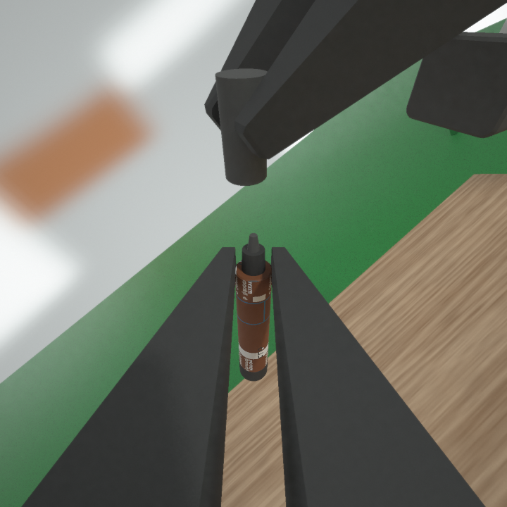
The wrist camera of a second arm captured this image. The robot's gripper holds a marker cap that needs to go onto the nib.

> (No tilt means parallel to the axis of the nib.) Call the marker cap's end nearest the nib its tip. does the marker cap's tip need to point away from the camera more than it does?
no
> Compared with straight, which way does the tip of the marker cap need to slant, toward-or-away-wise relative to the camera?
Toward the camera
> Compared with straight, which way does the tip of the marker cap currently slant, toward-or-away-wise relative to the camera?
Away from the camera
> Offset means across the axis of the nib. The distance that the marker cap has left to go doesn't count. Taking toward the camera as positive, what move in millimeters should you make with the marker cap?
-1.7 mm
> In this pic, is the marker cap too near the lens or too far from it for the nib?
Too near
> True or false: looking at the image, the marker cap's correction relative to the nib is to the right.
True
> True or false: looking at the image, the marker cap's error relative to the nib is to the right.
False
